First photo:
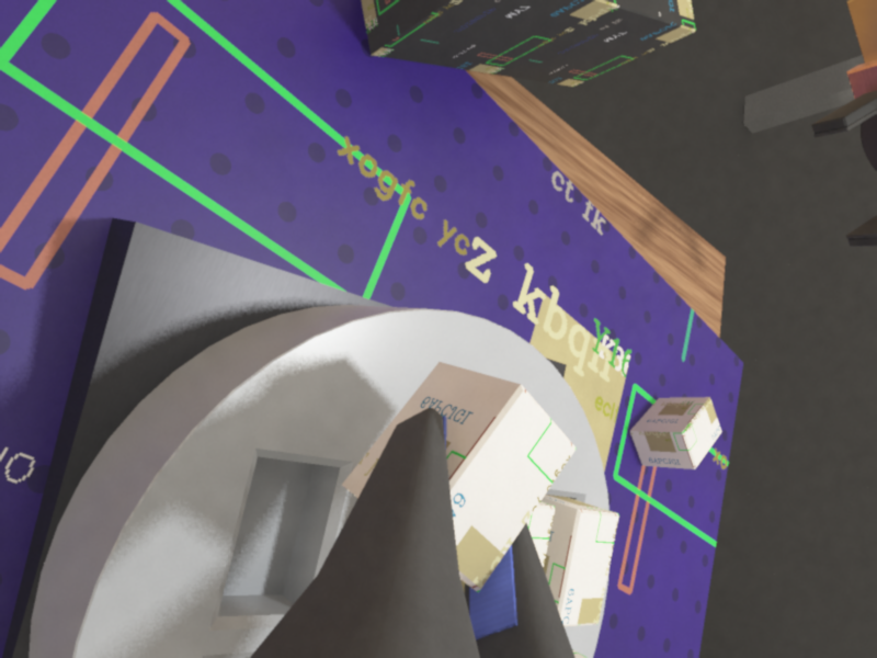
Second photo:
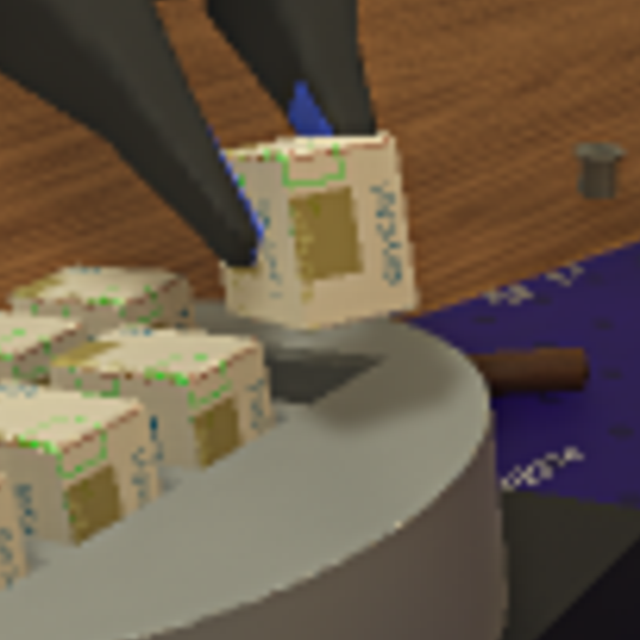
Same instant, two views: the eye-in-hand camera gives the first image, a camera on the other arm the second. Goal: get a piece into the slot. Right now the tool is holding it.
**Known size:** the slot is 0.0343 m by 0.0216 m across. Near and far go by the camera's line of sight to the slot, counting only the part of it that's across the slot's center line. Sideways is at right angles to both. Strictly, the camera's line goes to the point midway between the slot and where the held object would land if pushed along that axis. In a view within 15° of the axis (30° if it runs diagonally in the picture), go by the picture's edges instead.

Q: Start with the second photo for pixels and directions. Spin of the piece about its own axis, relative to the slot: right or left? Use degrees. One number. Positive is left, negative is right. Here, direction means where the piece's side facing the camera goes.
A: +27

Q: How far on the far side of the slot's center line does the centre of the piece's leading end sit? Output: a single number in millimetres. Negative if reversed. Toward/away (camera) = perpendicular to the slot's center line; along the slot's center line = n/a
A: -29

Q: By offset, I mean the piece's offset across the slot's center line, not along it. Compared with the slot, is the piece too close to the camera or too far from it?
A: Too close

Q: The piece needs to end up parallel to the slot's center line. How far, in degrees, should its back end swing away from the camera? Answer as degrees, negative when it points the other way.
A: -7
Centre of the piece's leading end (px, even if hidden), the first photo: (419, 448)
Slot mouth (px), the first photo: (286, 540)
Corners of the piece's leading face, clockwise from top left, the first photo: (437, 366), (485, 417), (401, 530), (345, 482)
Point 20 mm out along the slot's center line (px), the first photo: (332, 570)
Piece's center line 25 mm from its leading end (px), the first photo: (487, 482)
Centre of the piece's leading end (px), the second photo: (319, 312)
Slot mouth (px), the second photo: (269, 371)
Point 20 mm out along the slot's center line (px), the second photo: (254, 273)
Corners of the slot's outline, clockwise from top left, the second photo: (167, 381), (236, 345), (373, 360), (307, 400)
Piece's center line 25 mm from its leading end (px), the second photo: (298, 170)
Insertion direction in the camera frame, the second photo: [0.17, 0.94, 0.29]
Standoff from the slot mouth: 19 mm
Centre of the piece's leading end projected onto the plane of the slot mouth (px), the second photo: (334, 416)
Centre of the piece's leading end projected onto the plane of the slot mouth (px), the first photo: (370, 432)
